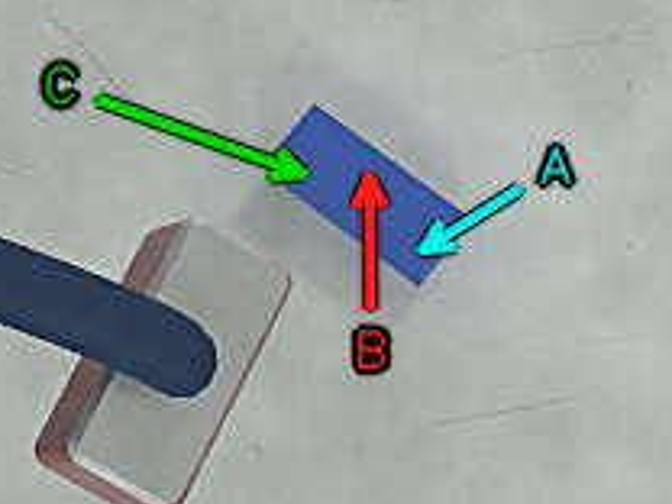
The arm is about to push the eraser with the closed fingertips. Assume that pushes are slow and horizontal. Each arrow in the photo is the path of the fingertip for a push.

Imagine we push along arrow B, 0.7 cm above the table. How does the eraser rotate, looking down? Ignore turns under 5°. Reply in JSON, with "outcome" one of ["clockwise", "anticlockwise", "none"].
{"outcome": "anticlockwise"}
